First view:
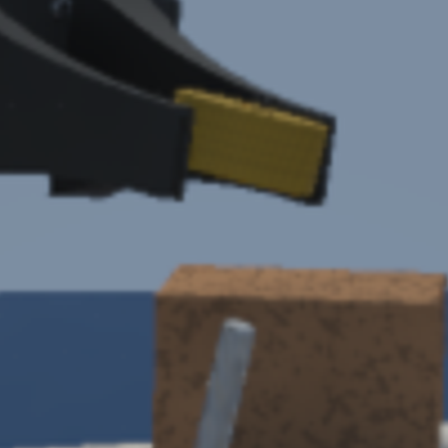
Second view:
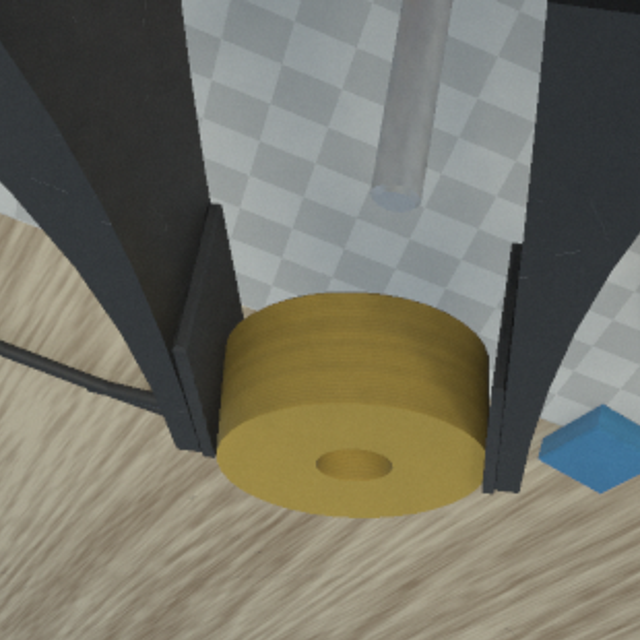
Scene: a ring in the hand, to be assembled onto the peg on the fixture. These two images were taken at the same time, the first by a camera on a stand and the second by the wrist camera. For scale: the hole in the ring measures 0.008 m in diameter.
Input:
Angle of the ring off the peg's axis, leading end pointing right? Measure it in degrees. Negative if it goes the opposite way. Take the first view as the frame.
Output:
-1

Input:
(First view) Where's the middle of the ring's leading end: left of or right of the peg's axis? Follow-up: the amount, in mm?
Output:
7 mm left

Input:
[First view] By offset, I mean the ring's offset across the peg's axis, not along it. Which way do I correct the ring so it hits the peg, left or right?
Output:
right

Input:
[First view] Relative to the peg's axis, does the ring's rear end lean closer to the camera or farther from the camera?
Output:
Farther

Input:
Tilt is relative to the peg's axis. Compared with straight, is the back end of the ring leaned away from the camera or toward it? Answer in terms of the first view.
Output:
Away from the camera

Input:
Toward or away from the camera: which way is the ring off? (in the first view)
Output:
Away from the camera

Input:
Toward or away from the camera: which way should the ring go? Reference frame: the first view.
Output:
Toward the camera
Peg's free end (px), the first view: (239, 325)
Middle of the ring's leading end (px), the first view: (236, 176)
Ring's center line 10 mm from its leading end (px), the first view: (250, 122)
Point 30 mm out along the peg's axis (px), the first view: (276, 167)
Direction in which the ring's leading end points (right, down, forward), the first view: [-0.25, 0.95, 0.20]
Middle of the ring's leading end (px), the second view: (358, 359)
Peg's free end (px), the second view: (394, 202)
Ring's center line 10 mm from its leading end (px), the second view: (355, 443)
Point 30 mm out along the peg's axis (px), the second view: (356, 437)
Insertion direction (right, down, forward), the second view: [0.12, -0.95, 0.29]
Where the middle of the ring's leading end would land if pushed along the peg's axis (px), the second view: (391, 156)
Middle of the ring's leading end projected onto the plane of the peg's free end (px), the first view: (207, 304)

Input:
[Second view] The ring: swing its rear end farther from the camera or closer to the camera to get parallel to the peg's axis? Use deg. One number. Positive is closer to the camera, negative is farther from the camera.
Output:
-8

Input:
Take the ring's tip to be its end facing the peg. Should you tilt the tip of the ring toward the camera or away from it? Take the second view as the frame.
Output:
toward
